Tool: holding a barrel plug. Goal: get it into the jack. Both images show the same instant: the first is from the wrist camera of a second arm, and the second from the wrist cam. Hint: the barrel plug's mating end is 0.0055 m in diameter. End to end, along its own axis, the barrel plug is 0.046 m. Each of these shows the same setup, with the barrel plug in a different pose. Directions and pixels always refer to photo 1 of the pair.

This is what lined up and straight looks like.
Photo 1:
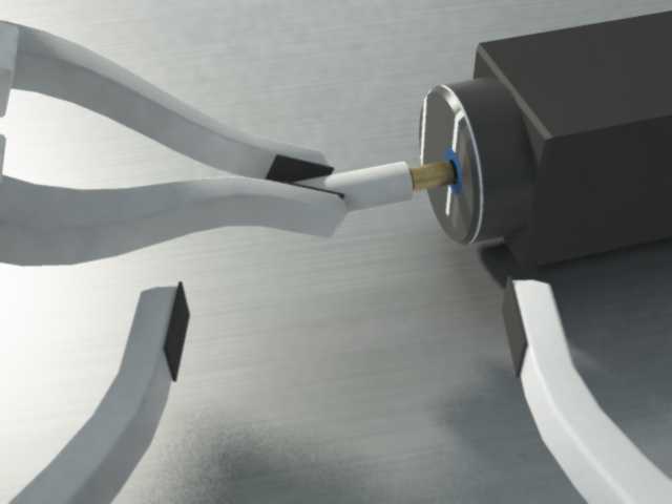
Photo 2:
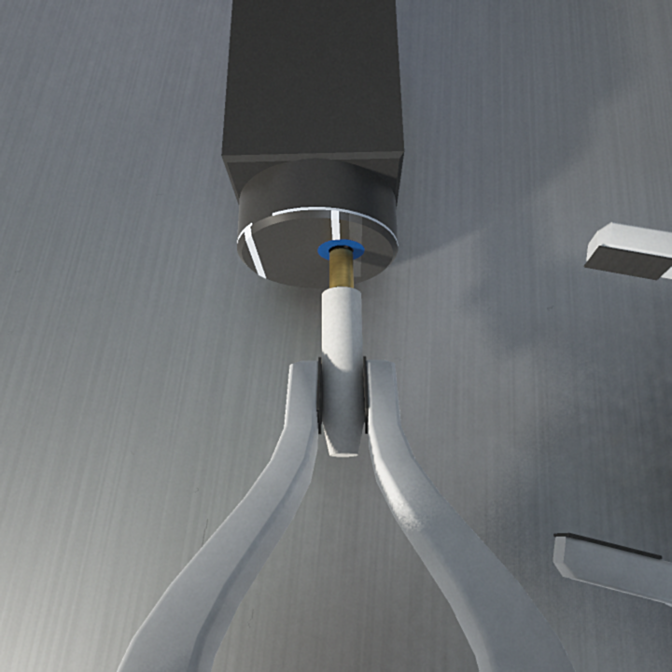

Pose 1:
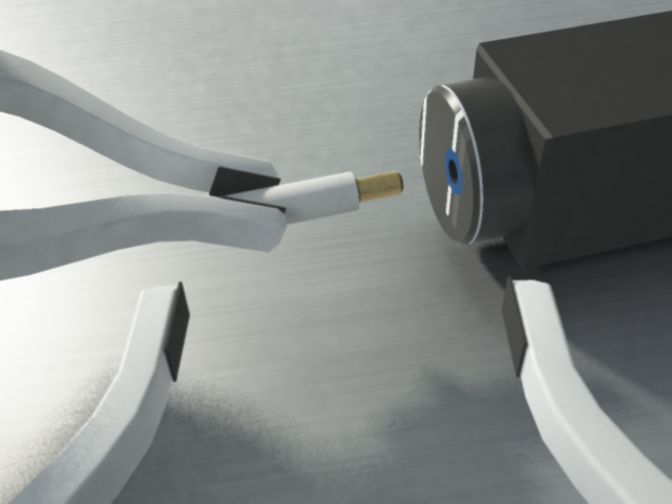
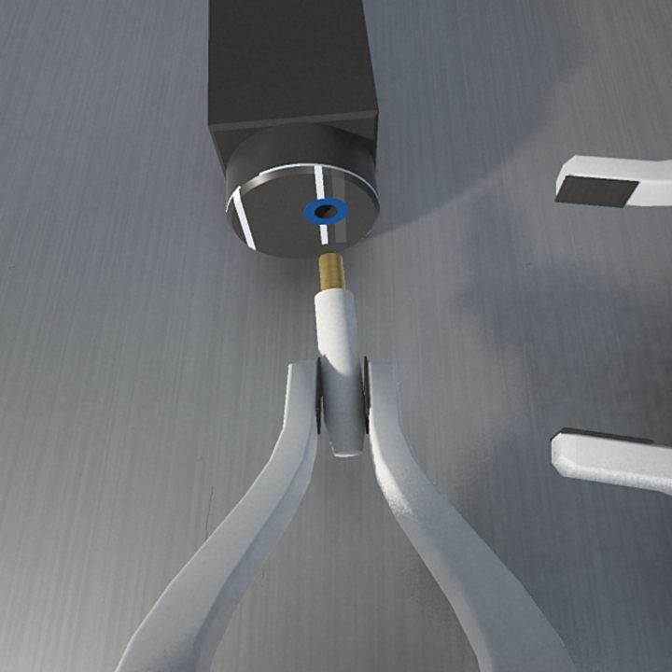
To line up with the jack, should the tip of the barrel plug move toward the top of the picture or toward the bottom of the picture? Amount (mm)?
0.1 mm up
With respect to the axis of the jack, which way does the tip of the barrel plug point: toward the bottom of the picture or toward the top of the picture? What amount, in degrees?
0°
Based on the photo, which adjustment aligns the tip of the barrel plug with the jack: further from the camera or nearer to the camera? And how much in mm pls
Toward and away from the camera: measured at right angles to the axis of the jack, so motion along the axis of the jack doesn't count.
0.0 mm

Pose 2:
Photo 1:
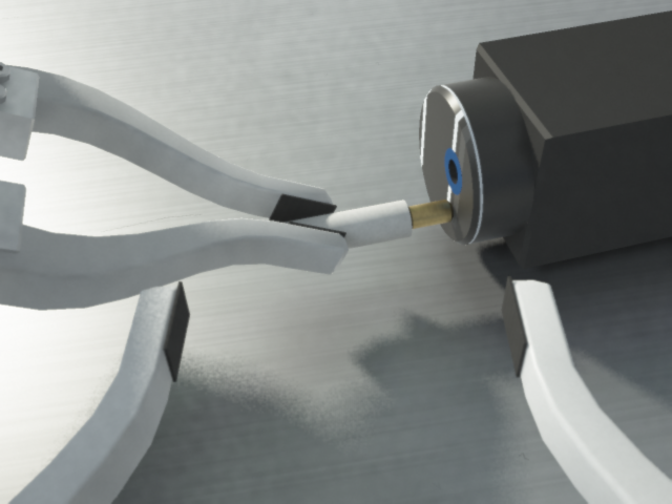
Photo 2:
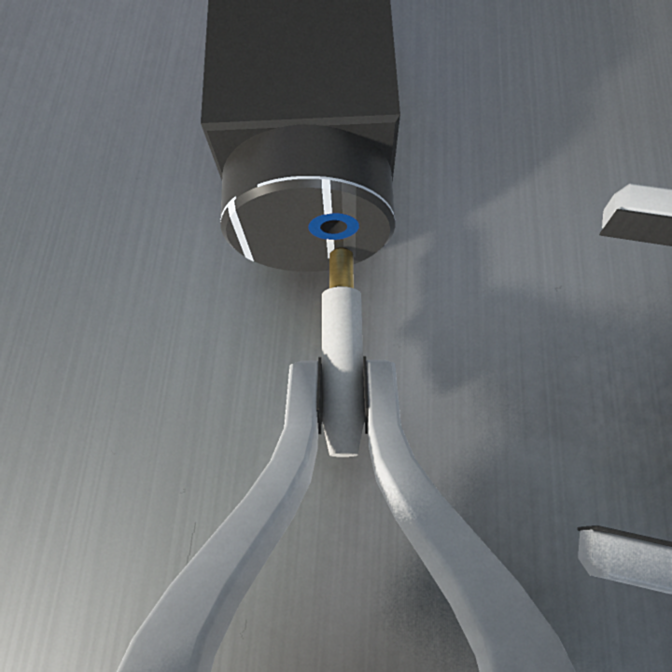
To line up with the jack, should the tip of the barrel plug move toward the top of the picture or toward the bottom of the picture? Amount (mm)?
8.6 mm up
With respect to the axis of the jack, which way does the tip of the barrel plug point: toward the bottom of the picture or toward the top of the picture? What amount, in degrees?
1° down
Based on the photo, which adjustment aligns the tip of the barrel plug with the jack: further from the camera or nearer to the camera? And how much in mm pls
6.3 mm nearer

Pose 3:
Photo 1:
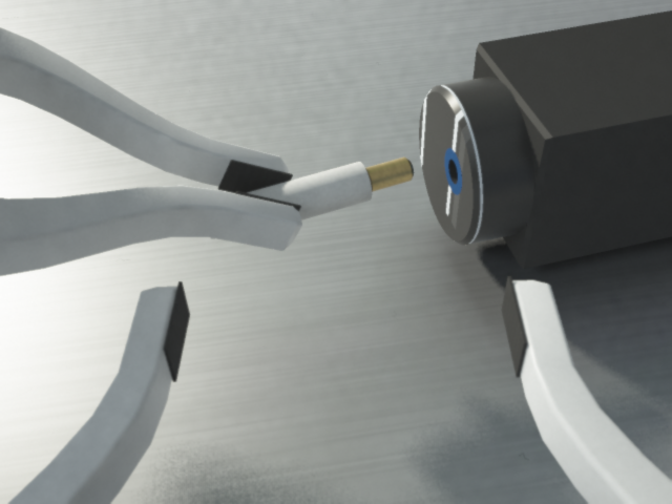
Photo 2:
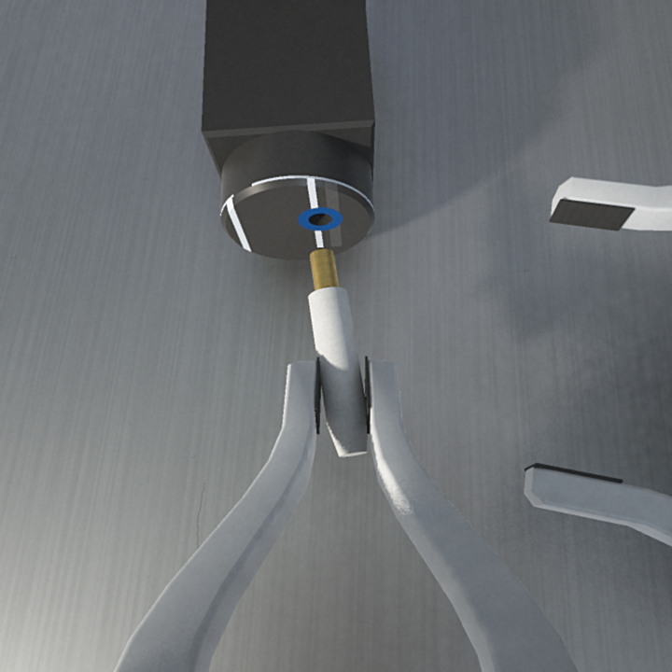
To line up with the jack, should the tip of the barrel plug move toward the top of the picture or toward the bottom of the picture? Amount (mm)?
2.6 mm down
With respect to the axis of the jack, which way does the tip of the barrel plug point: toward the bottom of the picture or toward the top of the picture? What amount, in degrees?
5° up
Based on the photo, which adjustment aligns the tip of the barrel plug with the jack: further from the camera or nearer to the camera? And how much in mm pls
2.4 mm further

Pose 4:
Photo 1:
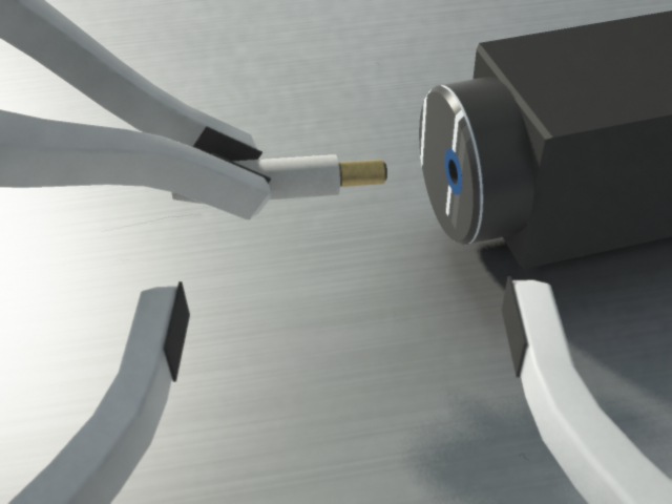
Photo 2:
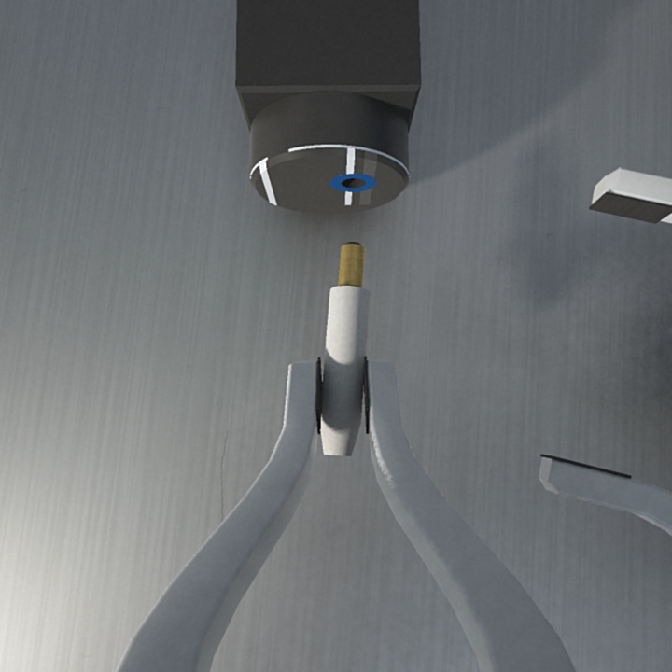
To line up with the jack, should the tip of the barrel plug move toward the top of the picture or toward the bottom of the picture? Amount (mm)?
2.9 mm down
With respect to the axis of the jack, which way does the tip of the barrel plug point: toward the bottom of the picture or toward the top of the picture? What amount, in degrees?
7° down
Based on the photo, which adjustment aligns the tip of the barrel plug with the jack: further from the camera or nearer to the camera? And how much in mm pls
2.2 mm further
